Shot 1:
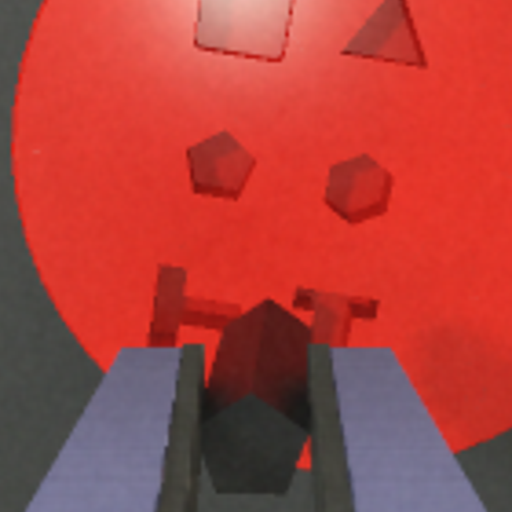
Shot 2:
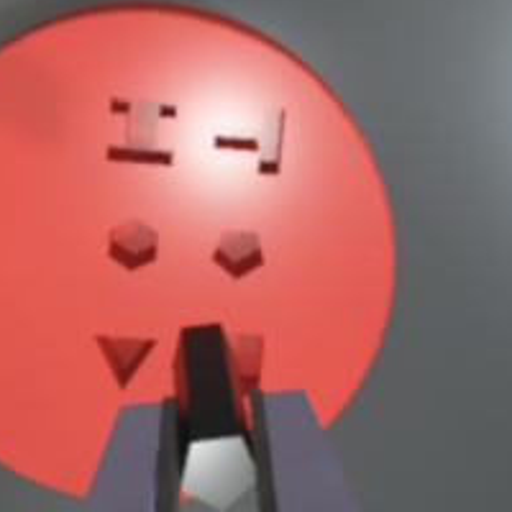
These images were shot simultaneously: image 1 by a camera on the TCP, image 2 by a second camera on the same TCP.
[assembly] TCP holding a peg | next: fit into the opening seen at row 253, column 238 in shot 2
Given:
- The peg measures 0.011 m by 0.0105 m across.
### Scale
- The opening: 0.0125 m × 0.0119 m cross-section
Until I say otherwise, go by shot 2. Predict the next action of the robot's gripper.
Swing the peg's tail end 5° left, pivoting on its tip. Turn it 10° clockwise, as seen from its tail end. Shift the peg 7.5 mm right and 10.3 mm away from the camera. Then guide it straight in.
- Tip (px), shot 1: (268, 342)
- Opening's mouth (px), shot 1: (220, 167)
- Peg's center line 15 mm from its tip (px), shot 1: (260, 389)
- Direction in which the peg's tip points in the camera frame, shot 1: [0.07, -0.26, 0.96]
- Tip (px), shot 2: (203, 350)
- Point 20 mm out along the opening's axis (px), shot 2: (241, 297)
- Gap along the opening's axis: 56.9 mm
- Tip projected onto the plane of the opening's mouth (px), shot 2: (204, 210)
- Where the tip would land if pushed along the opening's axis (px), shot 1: (260, 227)
